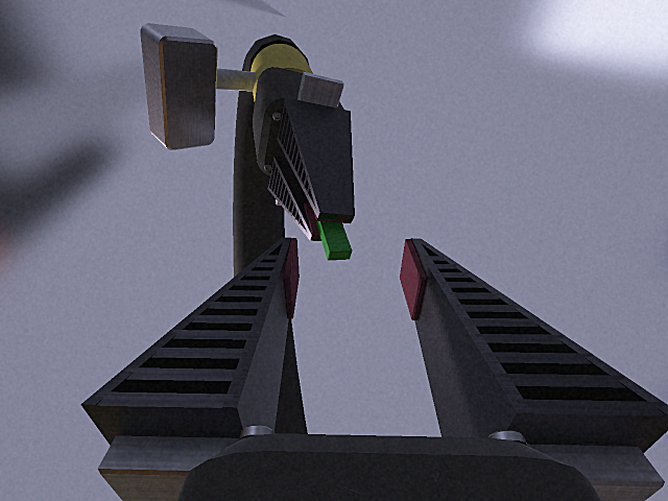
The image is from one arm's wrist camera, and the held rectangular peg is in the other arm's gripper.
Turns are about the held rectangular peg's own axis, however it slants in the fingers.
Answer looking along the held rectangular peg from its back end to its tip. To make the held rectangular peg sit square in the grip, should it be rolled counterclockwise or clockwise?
Counterclockwise
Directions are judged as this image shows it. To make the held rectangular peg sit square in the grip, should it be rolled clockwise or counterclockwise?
Clockwise
